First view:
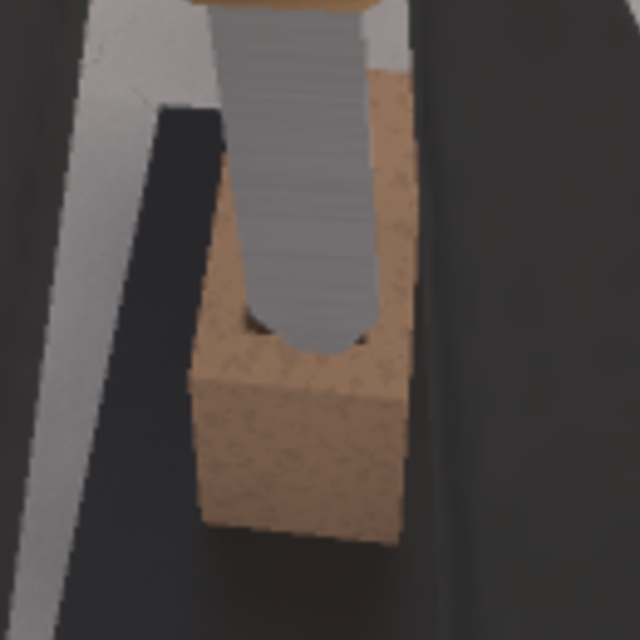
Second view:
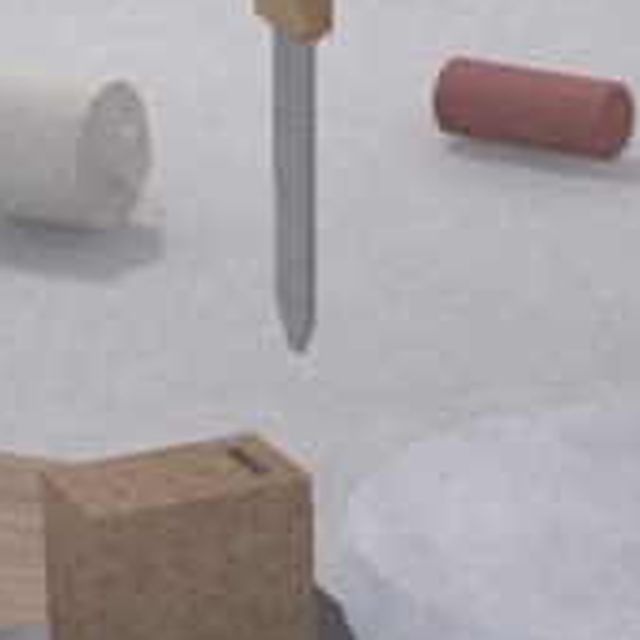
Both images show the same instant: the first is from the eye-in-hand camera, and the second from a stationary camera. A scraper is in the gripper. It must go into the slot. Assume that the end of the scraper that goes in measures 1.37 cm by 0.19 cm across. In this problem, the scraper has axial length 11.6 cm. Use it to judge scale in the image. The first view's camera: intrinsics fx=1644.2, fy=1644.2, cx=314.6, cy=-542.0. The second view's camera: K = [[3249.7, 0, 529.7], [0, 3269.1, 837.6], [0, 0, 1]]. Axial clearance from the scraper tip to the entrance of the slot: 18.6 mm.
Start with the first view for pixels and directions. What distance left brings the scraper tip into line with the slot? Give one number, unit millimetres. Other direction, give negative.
+1.6
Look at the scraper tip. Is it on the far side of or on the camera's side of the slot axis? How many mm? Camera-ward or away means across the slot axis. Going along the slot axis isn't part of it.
Camera's side, 12.3 mm
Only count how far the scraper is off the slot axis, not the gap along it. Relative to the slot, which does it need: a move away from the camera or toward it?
away
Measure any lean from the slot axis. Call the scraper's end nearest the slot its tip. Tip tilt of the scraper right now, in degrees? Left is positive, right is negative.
-3°
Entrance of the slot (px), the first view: (304, 324)
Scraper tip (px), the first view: (318, 348)
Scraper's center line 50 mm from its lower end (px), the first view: (290, 54)
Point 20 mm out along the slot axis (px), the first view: (304, 231)
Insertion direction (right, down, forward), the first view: [0.00, 0.82, 0.57]
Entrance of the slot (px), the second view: (246, 460)
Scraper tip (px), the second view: (296, 350)
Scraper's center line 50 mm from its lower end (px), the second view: (293, 85)
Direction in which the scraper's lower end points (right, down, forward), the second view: [-0.03, 0.85, 0.52]
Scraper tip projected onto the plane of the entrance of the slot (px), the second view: (298, 444)
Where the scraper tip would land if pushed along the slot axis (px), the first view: (318, 432)
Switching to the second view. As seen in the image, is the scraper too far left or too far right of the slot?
Too far right
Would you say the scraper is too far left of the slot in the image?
No
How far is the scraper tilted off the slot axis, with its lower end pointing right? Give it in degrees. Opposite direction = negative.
-1
